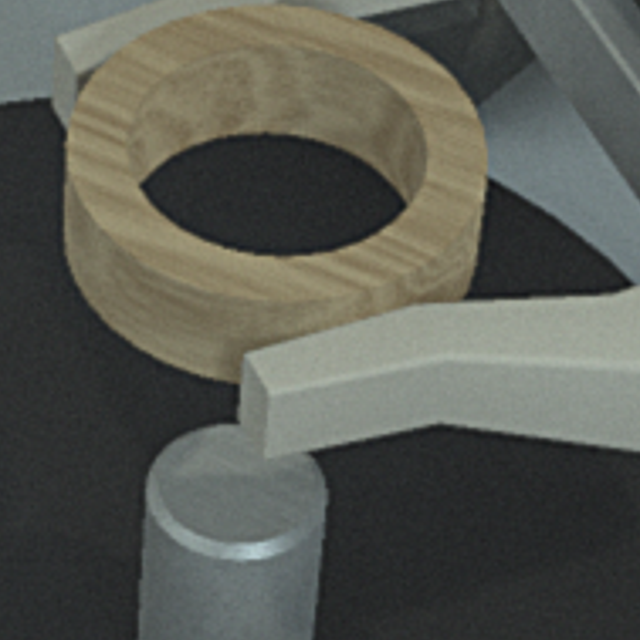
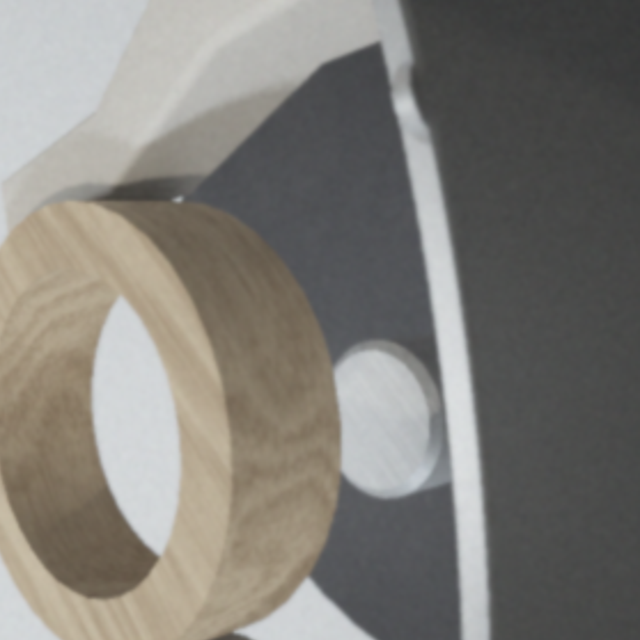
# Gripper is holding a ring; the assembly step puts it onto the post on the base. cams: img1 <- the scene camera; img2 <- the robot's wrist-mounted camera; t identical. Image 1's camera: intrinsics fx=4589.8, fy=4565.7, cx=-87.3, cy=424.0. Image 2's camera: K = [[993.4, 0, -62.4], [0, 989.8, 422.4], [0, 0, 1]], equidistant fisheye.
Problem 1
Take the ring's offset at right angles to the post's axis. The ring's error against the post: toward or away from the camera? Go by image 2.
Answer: Toward

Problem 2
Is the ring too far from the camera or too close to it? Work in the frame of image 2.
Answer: Too close to the camera, by 3.8 mm.

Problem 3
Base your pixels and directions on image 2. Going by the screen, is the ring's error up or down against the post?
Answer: The error is up on the screen.

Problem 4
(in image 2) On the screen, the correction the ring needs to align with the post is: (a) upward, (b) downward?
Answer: (b) downward
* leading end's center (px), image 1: (269, 235)
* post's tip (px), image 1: (237, 484)
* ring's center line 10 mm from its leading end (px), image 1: (275, 167)
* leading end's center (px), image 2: (181, 419)
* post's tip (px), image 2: (374, 420)
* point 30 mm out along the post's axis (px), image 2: (188, 455)
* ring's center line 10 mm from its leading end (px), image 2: (97, 432)
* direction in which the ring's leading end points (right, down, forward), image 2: [0.90, -0.12, 0.42]
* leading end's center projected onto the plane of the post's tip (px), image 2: (392, 385)
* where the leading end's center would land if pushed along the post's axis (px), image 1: (252, 449)
